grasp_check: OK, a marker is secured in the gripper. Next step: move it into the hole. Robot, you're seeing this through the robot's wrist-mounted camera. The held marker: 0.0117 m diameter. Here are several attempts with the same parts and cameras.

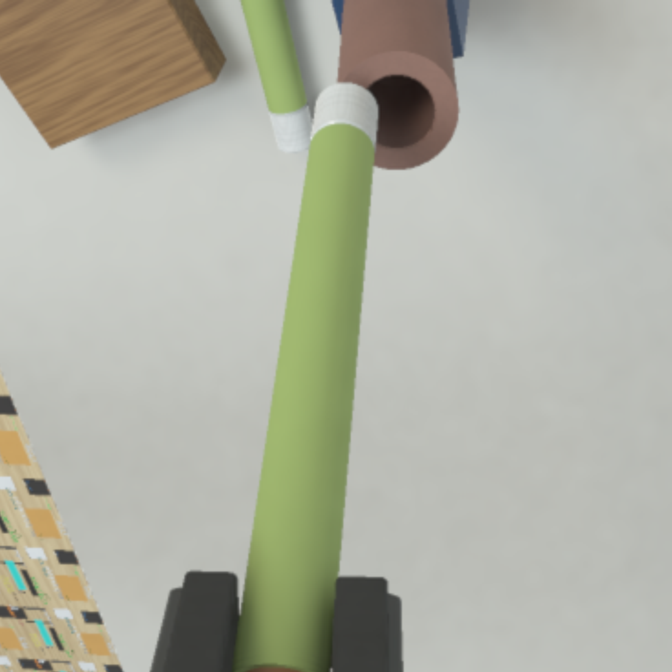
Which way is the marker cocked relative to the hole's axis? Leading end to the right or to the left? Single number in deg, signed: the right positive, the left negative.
2

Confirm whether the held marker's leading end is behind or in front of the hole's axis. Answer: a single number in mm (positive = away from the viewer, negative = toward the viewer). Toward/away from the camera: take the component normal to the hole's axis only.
-1.8

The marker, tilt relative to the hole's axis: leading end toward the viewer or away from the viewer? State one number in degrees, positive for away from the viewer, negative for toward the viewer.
-10
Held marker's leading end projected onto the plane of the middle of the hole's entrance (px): [347, 102]
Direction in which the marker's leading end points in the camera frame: [0.05, -0.80, 0.59]
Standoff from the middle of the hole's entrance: 2.2 mm

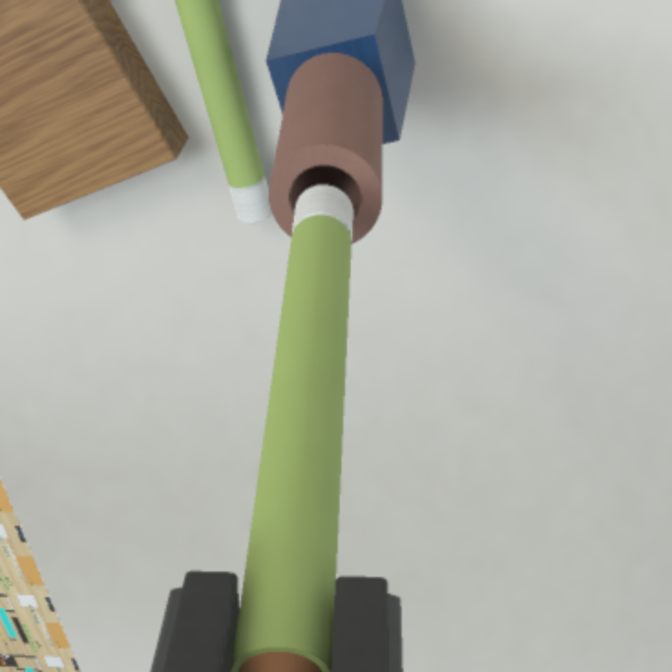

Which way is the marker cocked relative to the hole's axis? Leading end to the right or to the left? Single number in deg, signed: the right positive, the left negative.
0

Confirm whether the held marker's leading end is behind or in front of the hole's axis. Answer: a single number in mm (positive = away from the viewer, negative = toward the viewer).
0.0

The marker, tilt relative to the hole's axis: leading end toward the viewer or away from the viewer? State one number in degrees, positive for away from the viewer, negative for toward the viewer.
0
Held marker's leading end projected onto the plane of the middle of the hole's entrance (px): [325, 199]
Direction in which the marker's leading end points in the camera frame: [0.00, -0.66, 0.75]
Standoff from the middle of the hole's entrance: 4.6 mm

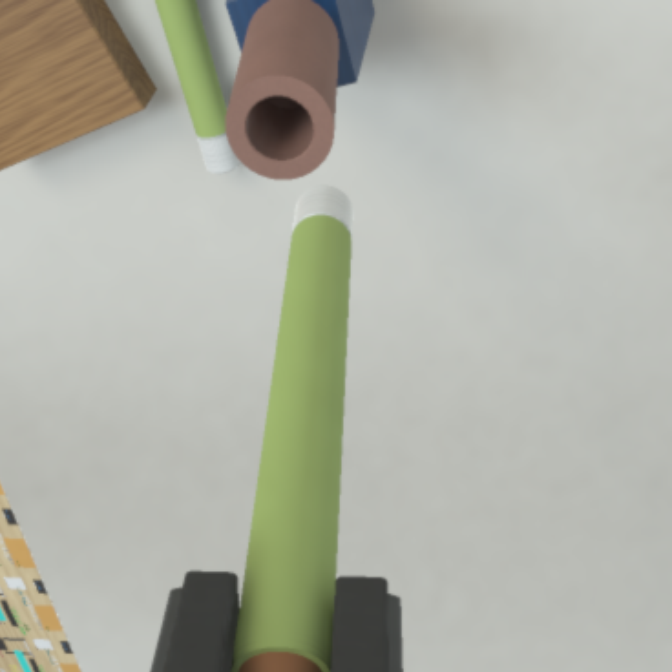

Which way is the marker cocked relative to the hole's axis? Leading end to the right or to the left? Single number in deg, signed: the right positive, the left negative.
1

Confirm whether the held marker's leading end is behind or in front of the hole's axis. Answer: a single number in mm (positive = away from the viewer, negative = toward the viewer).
5.0

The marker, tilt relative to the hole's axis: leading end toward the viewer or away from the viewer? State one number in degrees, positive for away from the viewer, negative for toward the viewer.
1
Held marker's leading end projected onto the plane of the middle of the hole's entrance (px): [327, 158]
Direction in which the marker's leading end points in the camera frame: [0.00, -0.66, 0.75]
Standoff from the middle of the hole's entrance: 23.3 mm

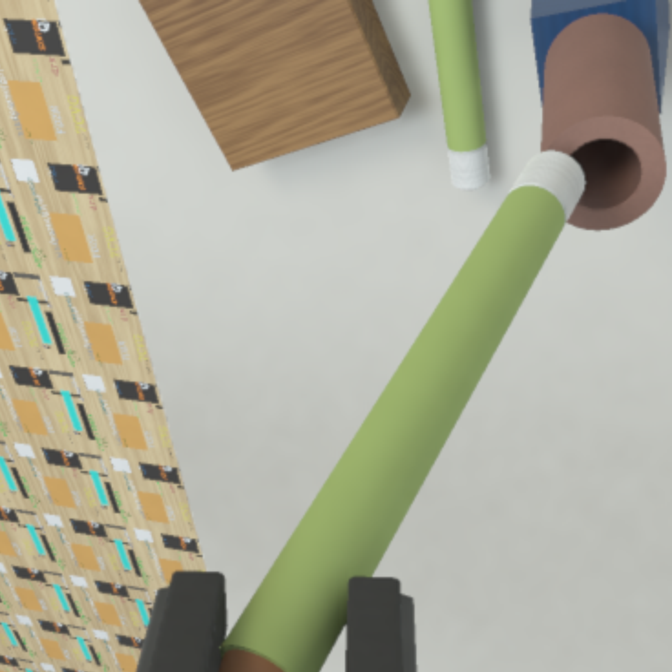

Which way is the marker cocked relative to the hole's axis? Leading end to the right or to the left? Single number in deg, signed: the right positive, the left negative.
17

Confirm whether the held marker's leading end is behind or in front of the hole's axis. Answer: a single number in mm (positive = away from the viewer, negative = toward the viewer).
-1.9

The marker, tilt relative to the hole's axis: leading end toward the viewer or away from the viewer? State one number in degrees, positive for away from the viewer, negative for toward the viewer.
-2
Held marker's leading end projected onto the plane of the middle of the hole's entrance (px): [556, 169]
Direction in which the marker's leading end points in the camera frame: [0.41, -0.68, 0.60]
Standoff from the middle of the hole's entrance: 2.9 mm

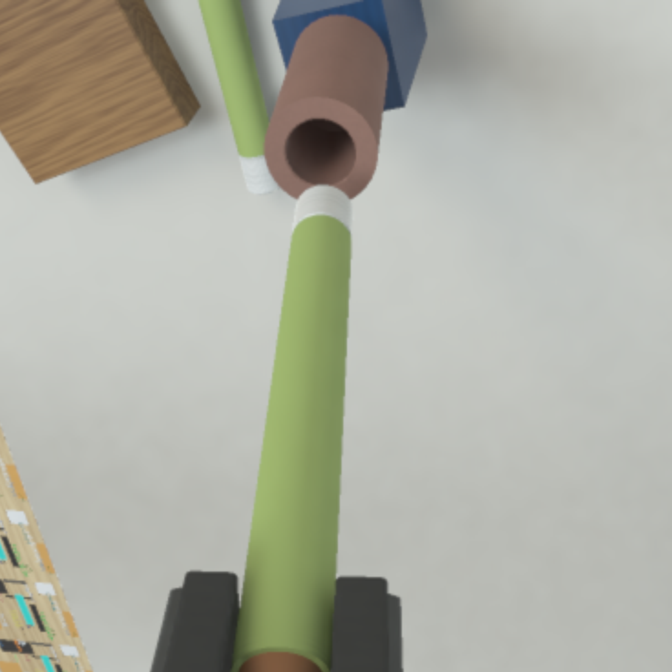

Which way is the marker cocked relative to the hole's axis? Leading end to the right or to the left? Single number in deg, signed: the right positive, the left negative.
-3

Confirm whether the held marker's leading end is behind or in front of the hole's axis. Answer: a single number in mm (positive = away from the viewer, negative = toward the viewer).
6.9
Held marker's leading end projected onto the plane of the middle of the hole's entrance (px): [328, 187]
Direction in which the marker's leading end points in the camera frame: [0.00, -0.66, 0.75]
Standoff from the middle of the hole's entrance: 10.1 mm
